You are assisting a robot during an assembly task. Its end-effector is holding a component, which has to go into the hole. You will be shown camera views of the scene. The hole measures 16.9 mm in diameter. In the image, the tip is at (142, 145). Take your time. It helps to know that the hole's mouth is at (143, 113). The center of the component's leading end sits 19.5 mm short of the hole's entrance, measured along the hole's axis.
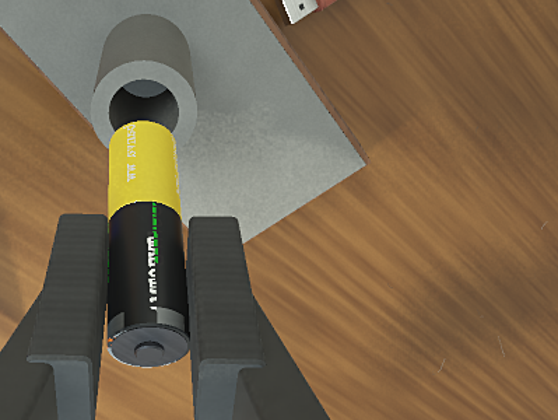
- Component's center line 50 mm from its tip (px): (149, 348)
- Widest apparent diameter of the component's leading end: 66 px
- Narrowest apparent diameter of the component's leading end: 50 px
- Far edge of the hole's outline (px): (142, 145)
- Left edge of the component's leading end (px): (109, 145)
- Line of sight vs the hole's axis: 22°
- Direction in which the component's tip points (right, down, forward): [-0.02, -0.79, 0.62]
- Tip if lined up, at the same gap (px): (142, 148)
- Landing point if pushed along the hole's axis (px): (143, 110)
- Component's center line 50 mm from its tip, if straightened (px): (136, 286)
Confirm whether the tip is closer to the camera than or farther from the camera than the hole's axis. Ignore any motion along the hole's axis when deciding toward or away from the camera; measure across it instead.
Closer
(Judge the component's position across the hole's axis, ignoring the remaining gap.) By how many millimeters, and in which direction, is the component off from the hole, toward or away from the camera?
1 mm toward the camera
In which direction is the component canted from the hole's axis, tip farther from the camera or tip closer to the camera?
Closer
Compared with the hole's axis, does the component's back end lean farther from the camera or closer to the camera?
Farther
